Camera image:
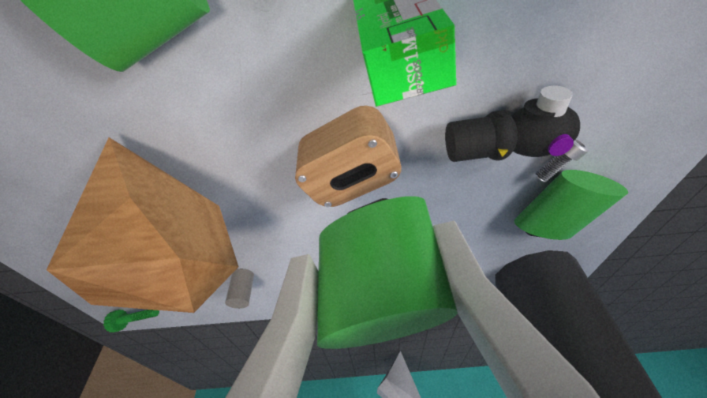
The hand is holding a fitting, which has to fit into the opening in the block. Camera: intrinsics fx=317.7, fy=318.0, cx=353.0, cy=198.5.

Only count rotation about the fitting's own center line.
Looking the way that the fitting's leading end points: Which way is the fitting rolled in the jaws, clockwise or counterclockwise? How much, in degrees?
Counterclockwise, 12°

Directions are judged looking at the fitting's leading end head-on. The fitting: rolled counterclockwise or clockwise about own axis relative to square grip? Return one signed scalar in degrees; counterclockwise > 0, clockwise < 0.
-12

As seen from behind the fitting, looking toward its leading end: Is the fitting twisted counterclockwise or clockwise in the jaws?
Counterclockwise
